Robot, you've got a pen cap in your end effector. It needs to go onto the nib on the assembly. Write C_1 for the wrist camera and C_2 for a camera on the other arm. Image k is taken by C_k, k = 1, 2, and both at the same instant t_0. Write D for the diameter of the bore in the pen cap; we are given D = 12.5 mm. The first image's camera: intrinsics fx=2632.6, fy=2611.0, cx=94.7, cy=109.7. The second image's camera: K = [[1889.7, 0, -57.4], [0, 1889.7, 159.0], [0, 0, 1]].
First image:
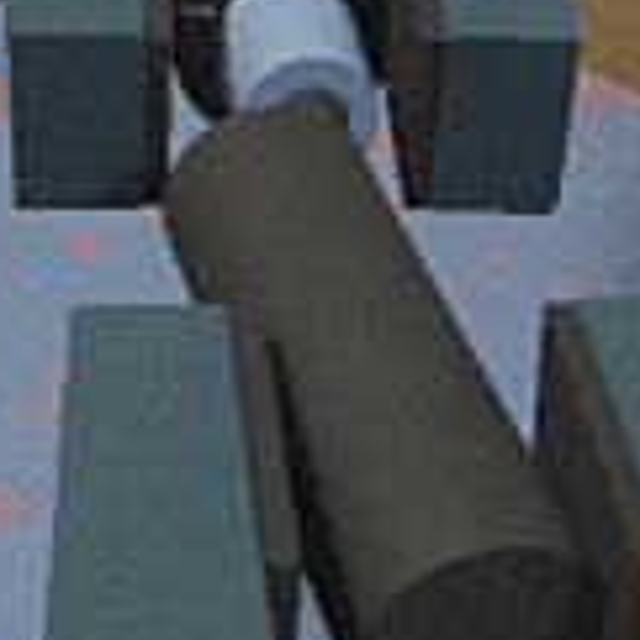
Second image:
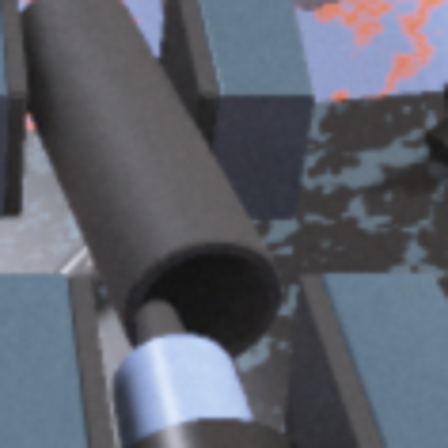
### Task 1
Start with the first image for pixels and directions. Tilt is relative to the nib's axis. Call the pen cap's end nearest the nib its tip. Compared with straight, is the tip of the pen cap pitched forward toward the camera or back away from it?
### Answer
The tip is pitched forward toward the camera.
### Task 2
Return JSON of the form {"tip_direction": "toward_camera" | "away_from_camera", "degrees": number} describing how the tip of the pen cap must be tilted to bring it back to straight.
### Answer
{"tip_direction": "away_from_camera", "degrees": 5}
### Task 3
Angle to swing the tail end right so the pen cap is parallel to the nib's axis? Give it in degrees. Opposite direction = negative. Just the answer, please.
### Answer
-5
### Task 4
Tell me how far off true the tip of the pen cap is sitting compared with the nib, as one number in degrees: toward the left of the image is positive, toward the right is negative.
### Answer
5°
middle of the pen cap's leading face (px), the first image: (264, 196)
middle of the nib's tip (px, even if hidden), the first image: (328, 175)
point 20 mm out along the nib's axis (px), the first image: (377, 317)
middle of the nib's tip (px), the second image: (155, 316)
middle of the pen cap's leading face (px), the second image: (204, 308)
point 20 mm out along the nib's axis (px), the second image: (120, 185)
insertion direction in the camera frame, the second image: [0.08, 0.58, -0.81]
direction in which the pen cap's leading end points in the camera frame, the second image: [0.19, 0.53, -0.83]
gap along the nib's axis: 1.6 mm
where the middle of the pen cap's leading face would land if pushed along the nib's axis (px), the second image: (207, 319)
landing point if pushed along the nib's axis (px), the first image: (261, 185)
